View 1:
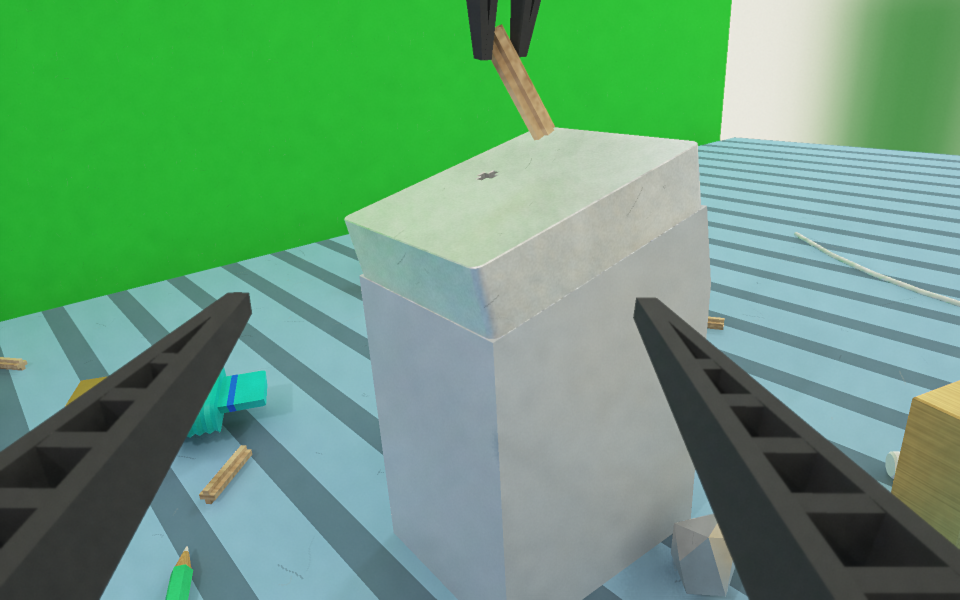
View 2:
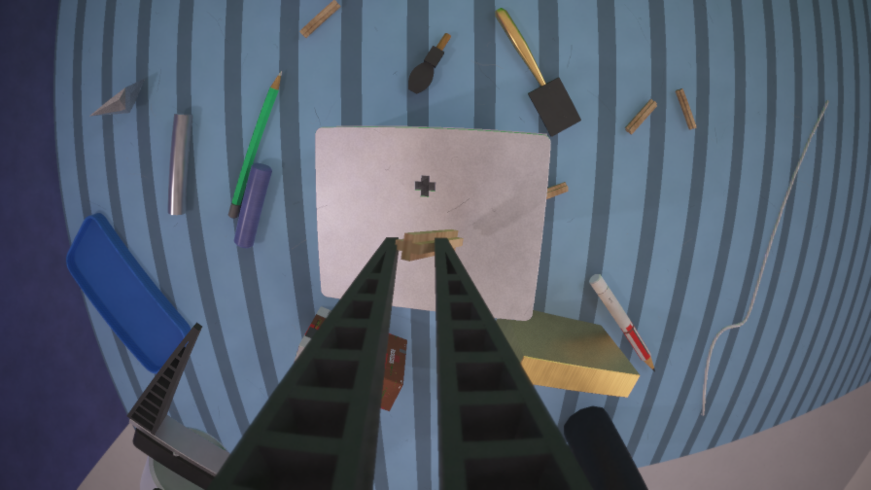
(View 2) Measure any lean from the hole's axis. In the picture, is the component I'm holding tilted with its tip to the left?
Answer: No

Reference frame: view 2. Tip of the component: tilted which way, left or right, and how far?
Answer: 13.0° to the right

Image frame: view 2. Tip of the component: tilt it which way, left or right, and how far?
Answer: 13.0° to the left

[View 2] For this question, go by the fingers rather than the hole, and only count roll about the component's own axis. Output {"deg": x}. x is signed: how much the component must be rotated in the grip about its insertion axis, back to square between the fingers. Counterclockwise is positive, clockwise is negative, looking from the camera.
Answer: {"deg": 8.7}

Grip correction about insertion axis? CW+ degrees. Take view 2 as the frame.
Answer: -8.7°

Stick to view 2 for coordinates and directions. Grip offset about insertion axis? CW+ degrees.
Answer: +8.7°

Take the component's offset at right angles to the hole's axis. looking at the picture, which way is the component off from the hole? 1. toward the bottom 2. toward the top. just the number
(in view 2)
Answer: 1

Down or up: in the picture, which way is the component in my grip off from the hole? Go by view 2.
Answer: down

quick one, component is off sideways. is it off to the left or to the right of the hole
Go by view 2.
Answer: to the right

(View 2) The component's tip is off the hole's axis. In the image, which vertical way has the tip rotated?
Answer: Down
